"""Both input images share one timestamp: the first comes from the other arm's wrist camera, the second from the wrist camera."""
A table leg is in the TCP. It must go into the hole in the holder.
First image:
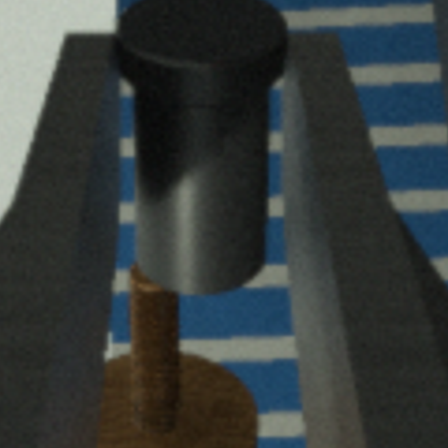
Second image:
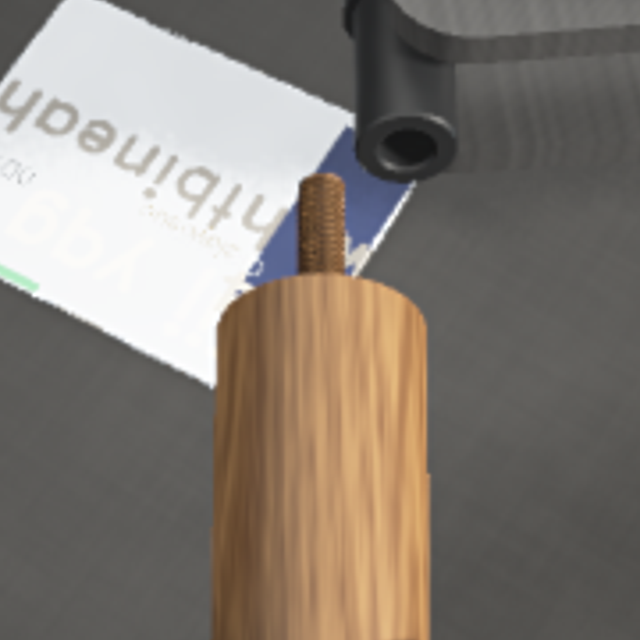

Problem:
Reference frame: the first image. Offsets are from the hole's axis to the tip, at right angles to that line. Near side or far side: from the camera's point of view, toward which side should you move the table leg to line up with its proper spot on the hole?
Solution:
Near side
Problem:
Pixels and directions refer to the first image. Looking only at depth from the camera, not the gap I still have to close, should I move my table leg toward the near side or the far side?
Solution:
Toward the near side.
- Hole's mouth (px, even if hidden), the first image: [201, 256]
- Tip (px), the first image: [153, 271]
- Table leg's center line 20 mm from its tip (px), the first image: [156, 407]
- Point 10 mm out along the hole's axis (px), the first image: [201, 333]
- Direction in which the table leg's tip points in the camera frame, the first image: [0.00, -0.91, -0.42]
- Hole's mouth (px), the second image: [406, 150]
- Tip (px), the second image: [321, 187]
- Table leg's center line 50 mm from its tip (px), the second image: [319, 556]
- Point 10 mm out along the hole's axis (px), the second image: [408, 213]
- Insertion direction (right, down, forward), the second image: [0.01, -0.93, 0.38]
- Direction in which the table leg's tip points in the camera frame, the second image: [0.01, -0.93, 0.38]
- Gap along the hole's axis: 1.0 cm
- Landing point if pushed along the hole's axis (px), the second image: [321, 121]
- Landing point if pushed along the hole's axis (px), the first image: [152, 195]
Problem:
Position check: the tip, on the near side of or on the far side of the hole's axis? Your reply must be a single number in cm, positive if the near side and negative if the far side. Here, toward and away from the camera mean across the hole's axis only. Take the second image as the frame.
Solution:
0.6
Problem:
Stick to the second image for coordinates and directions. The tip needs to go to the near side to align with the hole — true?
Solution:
No
